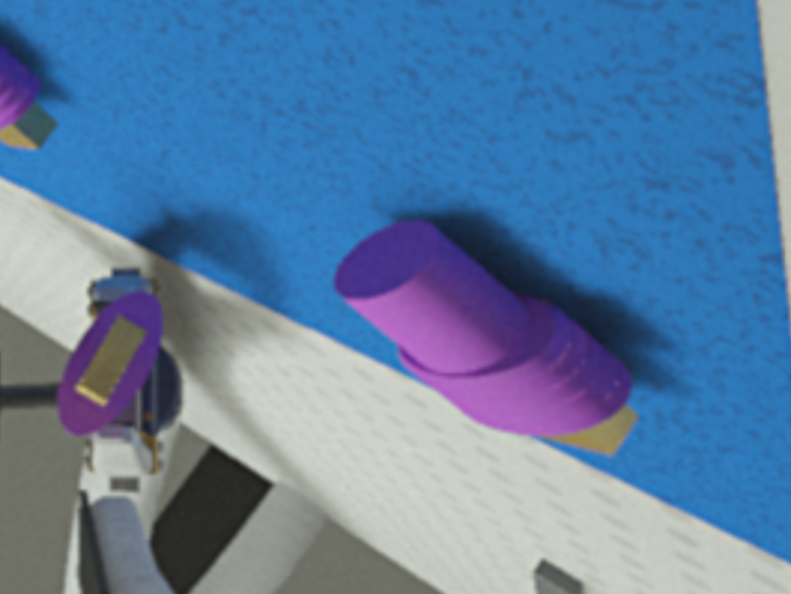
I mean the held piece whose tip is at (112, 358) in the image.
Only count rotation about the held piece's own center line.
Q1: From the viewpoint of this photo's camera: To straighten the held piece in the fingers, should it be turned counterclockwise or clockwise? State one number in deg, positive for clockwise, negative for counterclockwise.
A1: -29.6
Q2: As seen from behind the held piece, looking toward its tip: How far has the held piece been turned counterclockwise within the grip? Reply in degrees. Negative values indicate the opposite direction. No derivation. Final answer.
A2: 29.6
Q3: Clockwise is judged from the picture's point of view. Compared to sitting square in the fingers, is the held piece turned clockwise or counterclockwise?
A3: Clockwise
